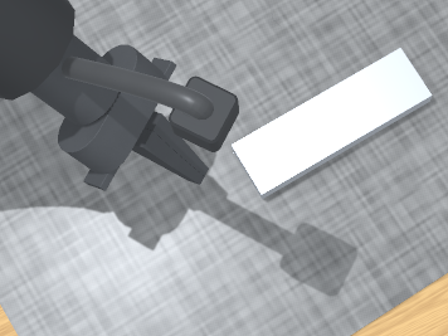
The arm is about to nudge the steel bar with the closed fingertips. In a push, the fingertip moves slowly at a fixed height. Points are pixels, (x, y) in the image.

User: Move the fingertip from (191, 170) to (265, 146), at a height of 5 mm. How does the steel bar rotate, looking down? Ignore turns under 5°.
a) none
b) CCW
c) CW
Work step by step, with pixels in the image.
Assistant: In the image, it goes mostly right.
The center of mass is at (331, 122).
The push's line passes through the center of mass.
Pushing right, through the center of mass, slides it with almost no turn.
Answer: a
